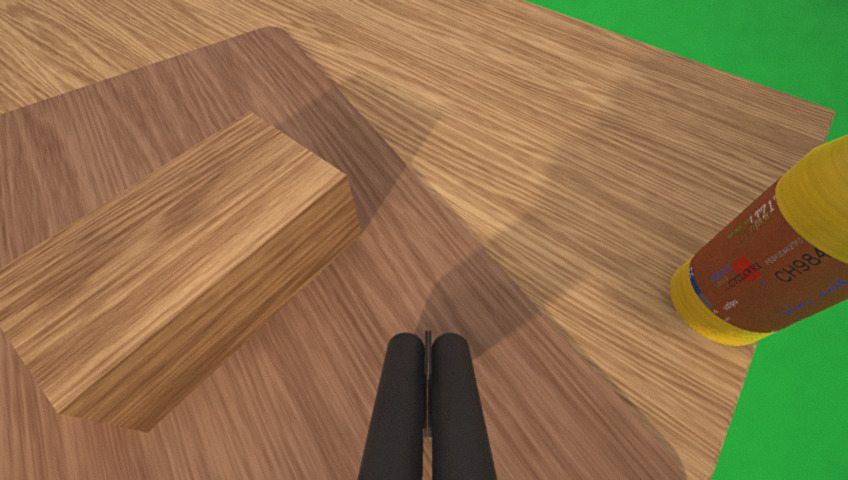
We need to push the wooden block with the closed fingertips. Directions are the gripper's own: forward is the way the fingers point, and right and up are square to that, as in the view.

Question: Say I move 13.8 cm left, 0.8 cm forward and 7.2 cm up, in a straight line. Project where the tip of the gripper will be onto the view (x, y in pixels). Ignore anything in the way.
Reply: (35, 155)

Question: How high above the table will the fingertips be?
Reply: 5.7 cm

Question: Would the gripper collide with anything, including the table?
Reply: Yes.

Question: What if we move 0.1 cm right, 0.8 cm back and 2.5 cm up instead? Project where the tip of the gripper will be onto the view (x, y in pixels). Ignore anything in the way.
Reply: (432, 298)

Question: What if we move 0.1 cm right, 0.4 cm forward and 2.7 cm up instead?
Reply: (431, 284)

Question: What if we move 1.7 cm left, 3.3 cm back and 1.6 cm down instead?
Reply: (367, 465)

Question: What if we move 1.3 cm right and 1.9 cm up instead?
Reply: (465, 309)

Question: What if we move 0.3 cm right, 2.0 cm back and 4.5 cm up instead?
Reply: (440, 249)

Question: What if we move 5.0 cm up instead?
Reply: (428, 222)
